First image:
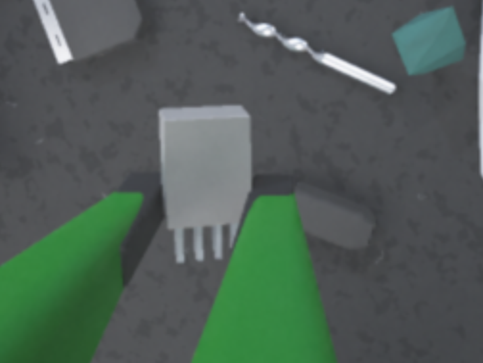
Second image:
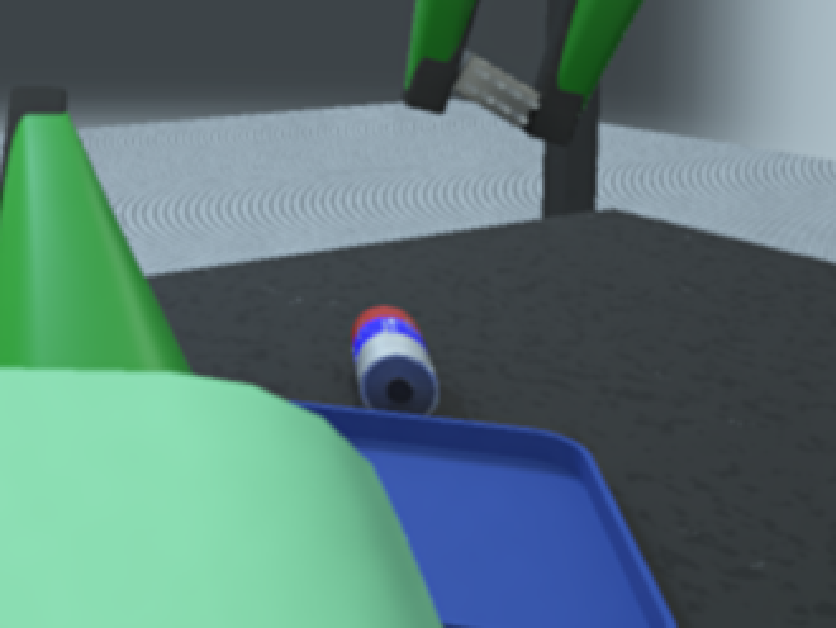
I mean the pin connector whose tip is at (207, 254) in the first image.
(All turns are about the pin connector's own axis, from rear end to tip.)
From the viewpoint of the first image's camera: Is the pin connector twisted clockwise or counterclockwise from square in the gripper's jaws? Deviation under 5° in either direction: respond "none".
Counterclockwise

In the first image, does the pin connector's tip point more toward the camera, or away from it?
Away

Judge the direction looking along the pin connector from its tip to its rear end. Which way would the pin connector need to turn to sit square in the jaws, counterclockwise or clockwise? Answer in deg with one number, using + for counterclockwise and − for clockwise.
18

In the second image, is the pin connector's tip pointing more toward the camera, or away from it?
Toward

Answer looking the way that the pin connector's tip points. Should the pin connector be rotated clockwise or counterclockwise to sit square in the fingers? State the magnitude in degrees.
18° clockwise
